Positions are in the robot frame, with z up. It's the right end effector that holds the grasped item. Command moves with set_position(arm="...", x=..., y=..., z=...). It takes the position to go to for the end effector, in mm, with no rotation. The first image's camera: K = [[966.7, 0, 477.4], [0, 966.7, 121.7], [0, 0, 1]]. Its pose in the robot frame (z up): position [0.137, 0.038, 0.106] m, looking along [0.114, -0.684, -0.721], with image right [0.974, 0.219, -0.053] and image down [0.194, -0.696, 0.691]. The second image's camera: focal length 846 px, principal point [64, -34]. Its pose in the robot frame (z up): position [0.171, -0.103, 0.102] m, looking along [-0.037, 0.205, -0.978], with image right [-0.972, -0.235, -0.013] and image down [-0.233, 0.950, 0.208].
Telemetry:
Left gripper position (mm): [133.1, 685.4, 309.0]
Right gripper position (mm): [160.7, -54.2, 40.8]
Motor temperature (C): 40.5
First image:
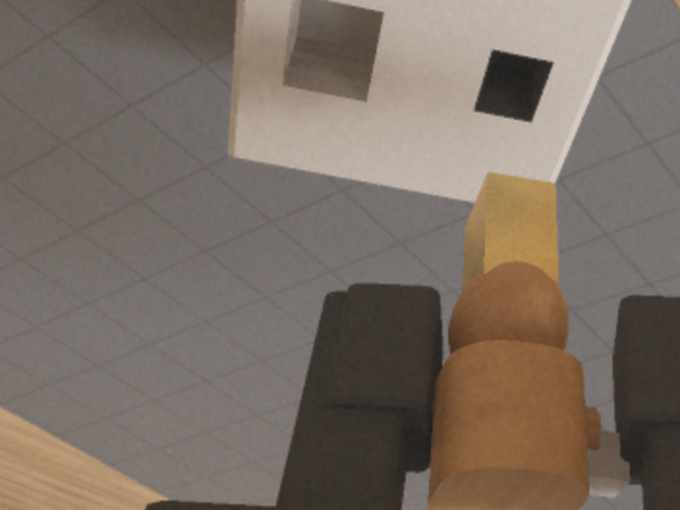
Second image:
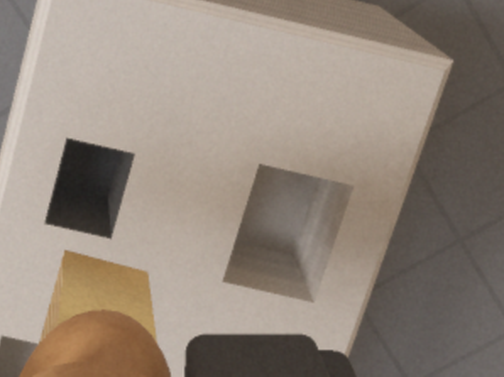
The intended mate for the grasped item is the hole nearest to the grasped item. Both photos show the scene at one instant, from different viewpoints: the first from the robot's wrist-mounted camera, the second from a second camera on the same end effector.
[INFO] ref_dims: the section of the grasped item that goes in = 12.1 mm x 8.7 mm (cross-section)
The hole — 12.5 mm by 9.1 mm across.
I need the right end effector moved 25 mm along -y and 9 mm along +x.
set_position(arm="right", x=169.7, y=-79.2, z=40.8)

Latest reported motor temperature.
40.5 C
